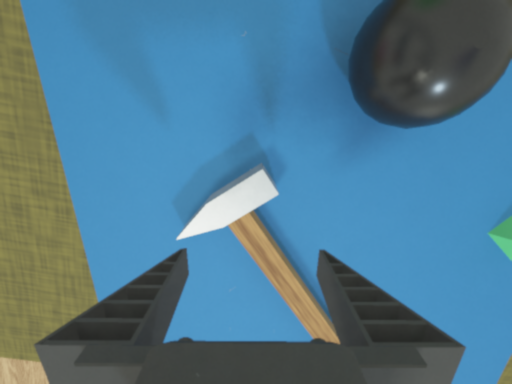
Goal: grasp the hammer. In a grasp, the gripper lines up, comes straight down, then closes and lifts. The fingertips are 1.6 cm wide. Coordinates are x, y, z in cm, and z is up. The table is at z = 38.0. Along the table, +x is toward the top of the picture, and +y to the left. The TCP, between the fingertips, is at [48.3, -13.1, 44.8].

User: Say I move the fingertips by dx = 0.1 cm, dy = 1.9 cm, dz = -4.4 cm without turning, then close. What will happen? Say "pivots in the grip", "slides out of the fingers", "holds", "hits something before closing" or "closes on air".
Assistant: closes on air

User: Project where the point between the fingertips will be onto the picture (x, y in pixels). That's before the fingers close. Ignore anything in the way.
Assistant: [226, 222]

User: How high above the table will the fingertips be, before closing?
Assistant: 2.4 cm
